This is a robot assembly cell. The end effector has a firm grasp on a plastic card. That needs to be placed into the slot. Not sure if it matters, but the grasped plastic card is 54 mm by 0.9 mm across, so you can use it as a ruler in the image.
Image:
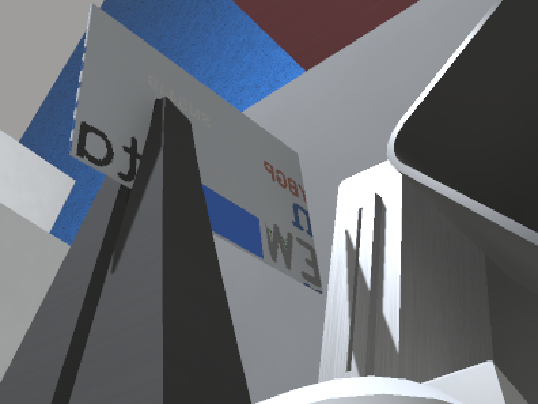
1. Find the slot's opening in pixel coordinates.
[355, 282]
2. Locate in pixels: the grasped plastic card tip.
[308, 217]
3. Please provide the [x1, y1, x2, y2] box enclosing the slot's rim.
[346, 210, 361, 367]
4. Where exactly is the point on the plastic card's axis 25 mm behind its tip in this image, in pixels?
[255, 182]
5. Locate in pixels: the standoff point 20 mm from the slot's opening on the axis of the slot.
[310, 247]
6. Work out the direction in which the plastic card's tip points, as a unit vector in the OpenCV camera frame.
[0.66, 0.47, 0.58]
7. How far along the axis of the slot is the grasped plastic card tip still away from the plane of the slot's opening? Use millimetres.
12.4 mm
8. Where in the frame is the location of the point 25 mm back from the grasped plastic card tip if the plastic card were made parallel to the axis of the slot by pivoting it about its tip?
[253, 173]
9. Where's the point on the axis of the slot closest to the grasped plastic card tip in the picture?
[328, 261]
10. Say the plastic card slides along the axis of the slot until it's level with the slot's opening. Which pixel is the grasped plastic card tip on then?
[333, 238]
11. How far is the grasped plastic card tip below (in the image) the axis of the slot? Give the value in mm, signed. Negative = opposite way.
-6.5
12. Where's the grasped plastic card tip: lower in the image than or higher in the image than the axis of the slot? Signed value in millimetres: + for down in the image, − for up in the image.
-6.5
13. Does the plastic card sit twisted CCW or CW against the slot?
It sits twisted 11° CCW.
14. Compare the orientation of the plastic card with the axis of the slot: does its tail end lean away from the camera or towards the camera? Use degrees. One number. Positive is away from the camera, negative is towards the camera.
-8
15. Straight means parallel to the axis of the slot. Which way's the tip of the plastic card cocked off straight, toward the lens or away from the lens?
Away
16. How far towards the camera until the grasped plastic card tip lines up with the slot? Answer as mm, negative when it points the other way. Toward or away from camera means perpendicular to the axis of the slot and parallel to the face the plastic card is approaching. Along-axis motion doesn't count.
20.9
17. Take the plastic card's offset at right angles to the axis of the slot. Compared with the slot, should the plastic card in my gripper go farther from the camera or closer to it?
It should go closer to the camera.
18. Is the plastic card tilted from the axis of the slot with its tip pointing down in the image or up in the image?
up
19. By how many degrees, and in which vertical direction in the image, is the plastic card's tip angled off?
4° up
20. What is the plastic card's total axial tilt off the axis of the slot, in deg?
9 deg
